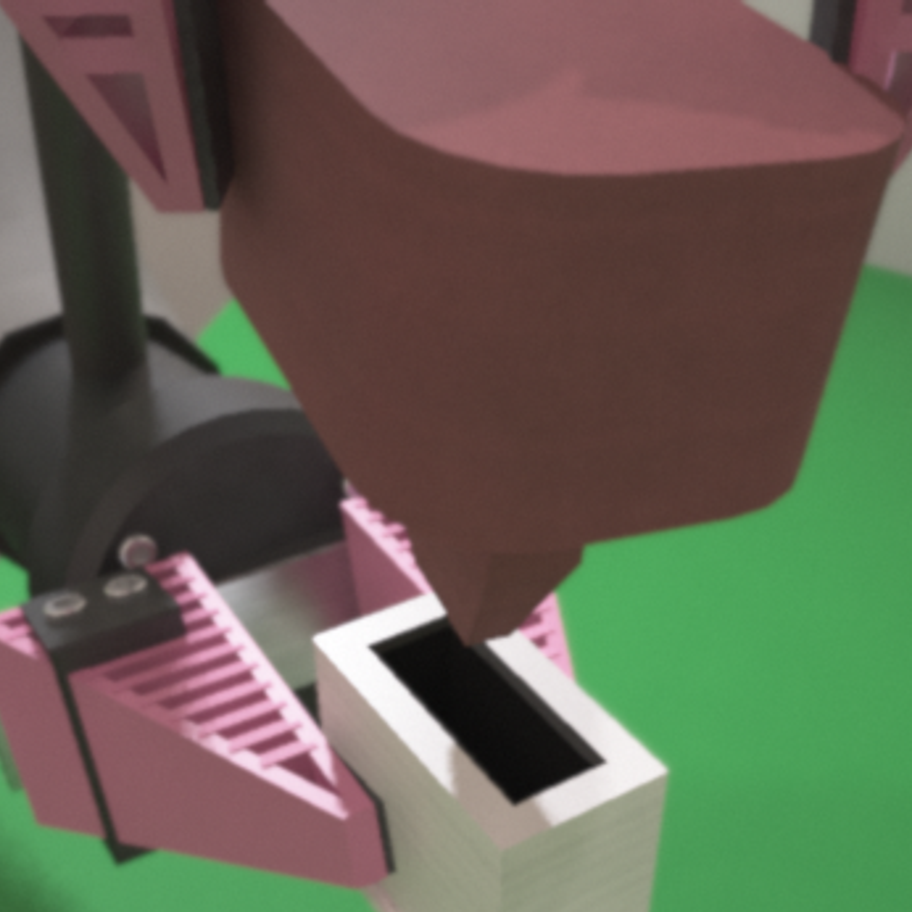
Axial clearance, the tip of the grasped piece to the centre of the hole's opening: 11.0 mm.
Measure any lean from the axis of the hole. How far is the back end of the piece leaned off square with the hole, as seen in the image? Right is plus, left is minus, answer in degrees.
6°

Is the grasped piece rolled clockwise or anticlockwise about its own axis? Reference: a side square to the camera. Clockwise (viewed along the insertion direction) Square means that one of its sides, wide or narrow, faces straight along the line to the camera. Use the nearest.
anticlockwise

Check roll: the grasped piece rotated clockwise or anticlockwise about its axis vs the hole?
clockwise

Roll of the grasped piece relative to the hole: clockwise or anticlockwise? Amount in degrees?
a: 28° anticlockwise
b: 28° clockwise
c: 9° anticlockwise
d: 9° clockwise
d

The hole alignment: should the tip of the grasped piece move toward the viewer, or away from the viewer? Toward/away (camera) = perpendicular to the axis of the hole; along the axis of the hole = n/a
toward

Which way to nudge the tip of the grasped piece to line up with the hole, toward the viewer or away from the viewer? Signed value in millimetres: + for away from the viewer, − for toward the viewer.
-3.2

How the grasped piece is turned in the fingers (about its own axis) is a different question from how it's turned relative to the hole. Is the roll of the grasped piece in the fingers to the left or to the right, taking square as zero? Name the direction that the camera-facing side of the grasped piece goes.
right

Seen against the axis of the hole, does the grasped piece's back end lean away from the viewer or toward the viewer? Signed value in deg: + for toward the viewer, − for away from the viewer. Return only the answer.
+1

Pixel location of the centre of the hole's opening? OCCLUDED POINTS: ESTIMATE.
(481, 701)

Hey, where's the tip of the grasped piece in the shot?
(461, 599)

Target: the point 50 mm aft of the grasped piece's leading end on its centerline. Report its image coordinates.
(522, 95)

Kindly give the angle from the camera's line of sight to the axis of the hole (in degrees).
48°

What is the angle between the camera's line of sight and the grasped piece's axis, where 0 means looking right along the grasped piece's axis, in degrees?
52°

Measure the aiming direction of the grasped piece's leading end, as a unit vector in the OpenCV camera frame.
[-0.09, 0.73, 0.68]

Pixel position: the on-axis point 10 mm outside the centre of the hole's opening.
(481, 627)

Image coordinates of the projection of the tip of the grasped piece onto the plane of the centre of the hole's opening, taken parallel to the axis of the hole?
(461, 681)
